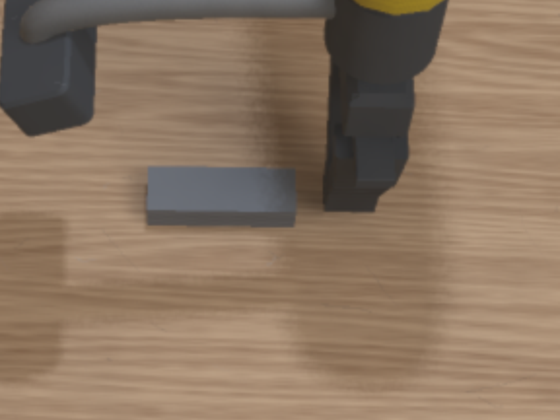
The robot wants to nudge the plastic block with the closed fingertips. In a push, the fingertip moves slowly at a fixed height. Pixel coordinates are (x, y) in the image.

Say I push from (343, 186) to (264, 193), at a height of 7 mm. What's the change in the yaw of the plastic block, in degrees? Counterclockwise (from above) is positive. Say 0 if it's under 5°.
0
